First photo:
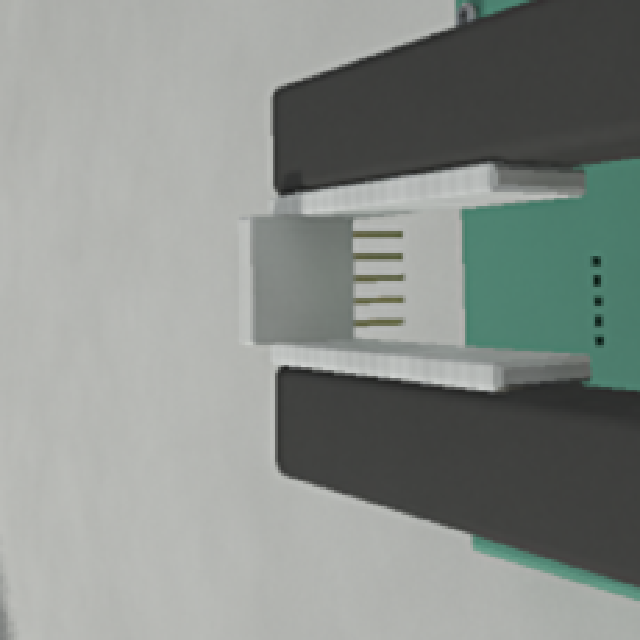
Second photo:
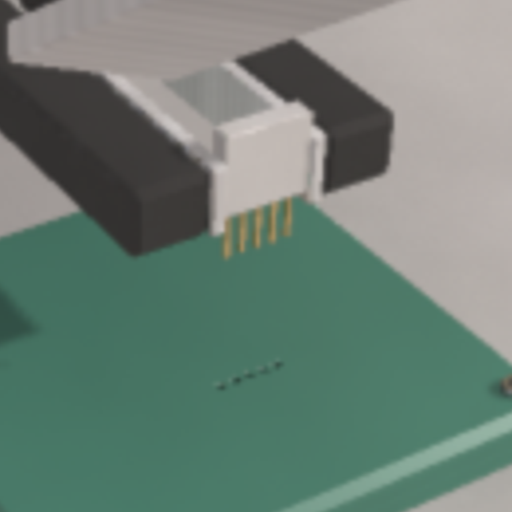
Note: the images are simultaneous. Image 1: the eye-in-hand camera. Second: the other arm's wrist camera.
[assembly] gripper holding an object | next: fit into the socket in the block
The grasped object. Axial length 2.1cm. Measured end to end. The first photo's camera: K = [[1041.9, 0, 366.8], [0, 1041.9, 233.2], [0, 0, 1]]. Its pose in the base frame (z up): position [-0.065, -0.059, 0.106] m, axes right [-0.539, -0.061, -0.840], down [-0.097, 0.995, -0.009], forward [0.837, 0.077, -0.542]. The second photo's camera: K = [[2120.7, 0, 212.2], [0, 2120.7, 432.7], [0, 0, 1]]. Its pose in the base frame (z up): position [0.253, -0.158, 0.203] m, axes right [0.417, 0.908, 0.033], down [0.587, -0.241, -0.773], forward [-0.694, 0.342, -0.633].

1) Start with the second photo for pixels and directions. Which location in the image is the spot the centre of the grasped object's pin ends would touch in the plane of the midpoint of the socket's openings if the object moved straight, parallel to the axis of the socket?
(247, 398)

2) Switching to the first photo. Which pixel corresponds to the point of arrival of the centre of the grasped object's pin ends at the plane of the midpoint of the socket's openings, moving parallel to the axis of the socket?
(571, 275)

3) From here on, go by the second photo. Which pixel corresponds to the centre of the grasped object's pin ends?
(255, 245)

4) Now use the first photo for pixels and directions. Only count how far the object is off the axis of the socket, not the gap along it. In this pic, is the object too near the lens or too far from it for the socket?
Too far

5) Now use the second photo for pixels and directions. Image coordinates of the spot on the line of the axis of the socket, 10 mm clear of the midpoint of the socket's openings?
(252, 321)

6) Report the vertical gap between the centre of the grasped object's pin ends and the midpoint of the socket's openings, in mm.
27.2 mm

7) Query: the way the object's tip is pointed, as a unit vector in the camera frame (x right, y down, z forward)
[-0.03, 0.77, 0.63]

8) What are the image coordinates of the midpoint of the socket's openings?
(249, 375)

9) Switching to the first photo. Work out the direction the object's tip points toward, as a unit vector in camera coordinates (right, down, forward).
[0.84, 0.01, 0.54]

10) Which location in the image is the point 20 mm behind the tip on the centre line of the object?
(249, 280)

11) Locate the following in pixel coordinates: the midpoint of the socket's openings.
(597, 300)

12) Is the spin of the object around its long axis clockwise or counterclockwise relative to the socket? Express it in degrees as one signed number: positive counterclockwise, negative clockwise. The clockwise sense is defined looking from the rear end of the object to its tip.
-1

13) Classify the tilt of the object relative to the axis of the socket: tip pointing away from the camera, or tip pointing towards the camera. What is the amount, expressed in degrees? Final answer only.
0 degrees

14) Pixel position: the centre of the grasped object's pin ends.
(402, 278)

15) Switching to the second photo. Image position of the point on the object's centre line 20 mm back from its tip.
(262, 121)

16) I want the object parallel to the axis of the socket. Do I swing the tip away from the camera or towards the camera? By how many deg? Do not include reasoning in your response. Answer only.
0 degrees

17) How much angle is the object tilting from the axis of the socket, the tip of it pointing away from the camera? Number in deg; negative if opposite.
0
